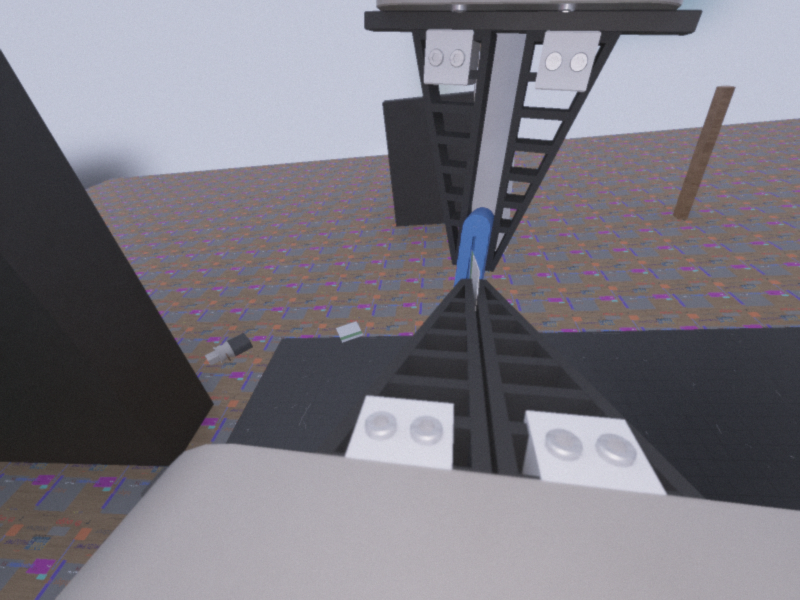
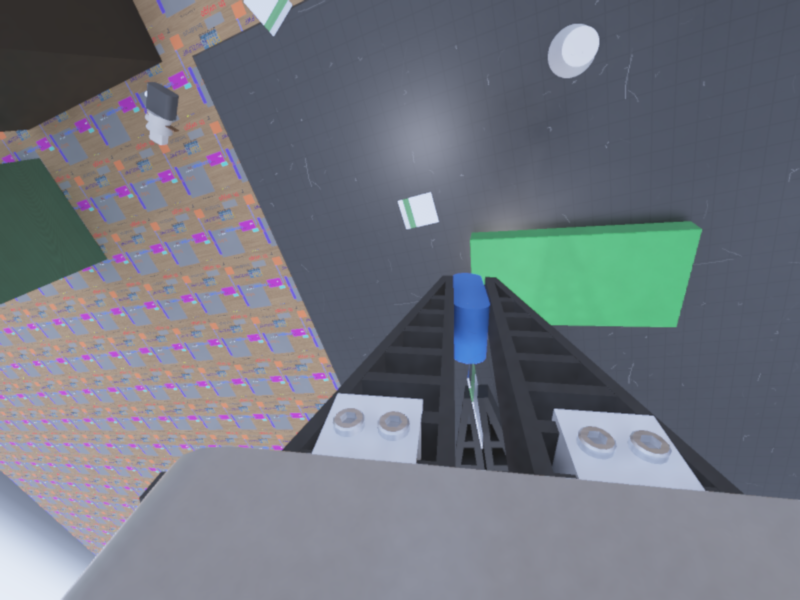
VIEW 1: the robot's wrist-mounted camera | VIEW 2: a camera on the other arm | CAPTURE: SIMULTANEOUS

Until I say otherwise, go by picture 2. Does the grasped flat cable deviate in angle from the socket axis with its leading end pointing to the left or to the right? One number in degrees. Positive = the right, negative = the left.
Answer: -13

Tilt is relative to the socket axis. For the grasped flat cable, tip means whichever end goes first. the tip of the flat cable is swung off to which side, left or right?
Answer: left

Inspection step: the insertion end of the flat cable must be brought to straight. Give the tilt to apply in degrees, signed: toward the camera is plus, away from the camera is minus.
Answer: 3°

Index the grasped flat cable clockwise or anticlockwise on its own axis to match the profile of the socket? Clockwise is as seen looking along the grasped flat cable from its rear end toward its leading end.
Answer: clockwise

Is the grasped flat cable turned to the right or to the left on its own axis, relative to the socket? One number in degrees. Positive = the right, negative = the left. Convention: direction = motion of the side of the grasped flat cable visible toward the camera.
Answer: -5

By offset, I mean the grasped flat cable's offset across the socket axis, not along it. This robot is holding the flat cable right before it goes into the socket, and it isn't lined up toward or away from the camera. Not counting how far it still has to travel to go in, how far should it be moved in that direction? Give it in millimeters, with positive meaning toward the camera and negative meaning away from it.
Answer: +1.8 mm

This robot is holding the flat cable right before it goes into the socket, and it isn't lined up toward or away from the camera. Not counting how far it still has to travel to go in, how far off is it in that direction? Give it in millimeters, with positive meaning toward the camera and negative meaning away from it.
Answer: -1.8 mm

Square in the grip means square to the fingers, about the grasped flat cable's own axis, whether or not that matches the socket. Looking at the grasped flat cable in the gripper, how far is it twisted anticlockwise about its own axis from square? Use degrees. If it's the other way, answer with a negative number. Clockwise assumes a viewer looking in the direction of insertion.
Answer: 0

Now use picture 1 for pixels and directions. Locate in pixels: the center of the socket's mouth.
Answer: (469, 265)

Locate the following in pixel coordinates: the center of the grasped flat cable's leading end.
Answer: (469, 279)

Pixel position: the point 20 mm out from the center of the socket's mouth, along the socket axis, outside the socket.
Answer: (461, 280)

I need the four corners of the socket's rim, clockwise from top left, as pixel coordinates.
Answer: (473, 236), (475, 236), (466, 292), (463, 292)

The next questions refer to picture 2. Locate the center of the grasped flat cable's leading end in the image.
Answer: (469, 363)

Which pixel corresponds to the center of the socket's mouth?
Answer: (466, 336)

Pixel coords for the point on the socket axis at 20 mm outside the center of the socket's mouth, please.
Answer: (463, 380)

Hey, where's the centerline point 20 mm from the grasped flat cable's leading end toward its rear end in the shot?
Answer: (478, 406)

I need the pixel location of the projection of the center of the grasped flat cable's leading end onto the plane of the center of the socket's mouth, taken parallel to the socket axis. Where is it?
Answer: (471, 334)

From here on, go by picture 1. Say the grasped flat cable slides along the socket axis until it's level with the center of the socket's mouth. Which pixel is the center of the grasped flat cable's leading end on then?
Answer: (473, 269)

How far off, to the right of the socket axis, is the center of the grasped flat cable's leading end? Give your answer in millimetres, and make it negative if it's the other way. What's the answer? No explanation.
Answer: +2.5

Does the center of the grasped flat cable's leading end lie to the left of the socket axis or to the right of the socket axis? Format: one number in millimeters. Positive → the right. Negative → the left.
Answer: +2.5
